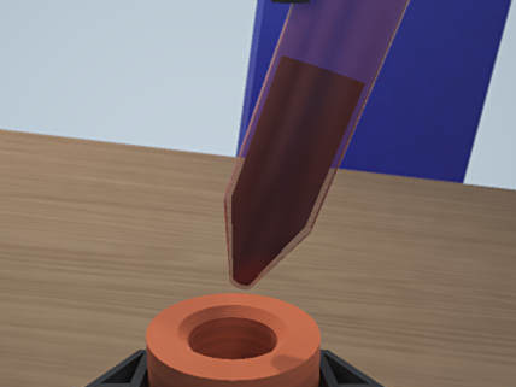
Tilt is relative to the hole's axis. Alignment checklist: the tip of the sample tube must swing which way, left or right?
right
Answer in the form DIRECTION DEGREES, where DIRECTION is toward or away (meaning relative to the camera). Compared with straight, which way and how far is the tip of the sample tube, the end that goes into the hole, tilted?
away 5
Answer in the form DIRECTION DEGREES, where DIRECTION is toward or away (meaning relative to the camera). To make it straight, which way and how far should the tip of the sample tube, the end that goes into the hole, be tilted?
toward 5
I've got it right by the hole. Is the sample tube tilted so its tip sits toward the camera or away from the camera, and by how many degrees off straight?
Tip away from the camera, 5°
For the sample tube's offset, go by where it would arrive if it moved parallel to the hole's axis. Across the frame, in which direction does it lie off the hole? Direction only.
right
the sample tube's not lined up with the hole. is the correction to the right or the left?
to the left
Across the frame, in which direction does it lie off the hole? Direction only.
right
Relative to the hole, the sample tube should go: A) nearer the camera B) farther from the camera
B
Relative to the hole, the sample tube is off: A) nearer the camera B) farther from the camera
A
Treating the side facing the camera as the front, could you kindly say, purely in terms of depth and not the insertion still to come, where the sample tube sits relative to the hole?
In front of it
